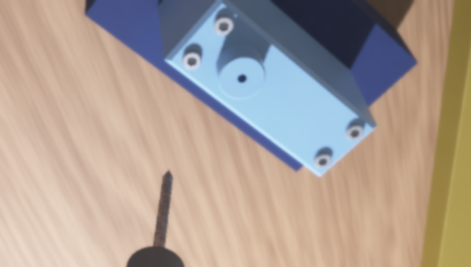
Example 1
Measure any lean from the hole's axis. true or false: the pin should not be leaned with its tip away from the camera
true
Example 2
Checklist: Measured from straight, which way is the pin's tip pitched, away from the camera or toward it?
The tip is pitched 8.4° away from the camera.
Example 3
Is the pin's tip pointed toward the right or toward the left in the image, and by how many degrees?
Toward the right, 5.6°
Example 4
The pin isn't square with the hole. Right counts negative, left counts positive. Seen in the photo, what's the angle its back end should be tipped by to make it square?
-5.6°
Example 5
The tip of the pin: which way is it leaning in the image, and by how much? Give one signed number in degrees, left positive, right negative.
-5.6°
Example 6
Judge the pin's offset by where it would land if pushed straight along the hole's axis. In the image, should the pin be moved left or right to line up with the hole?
Right
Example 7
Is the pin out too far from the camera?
No
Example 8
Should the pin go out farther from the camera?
Yes
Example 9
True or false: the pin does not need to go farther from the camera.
False
